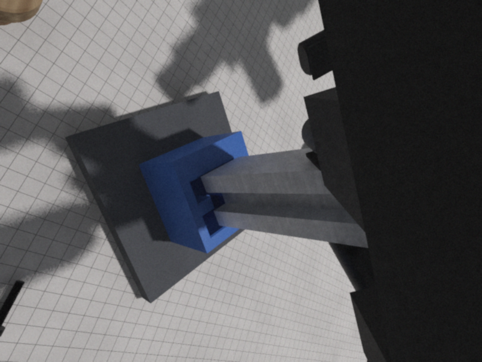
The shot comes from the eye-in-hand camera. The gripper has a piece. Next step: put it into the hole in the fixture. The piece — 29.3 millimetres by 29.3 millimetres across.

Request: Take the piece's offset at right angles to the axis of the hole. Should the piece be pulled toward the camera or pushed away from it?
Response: pulled
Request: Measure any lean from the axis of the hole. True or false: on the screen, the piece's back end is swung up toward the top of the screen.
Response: True
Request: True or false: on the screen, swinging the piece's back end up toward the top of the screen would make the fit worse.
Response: True
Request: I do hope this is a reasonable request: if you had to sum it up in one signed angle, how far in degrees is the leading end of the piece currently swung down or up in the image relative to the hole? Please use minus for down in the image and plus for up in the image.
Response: -2°
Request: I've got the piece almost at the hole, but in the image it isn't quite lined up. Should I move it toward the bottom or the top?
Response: bottom
